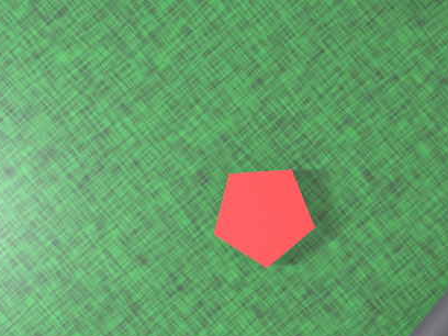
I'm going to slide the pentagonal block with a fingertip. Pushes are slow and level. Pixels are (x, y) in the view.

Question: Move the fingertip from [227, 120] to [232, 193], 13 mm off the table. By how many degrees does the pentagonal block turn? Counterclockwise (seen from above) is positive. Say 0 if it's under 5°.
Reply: 19
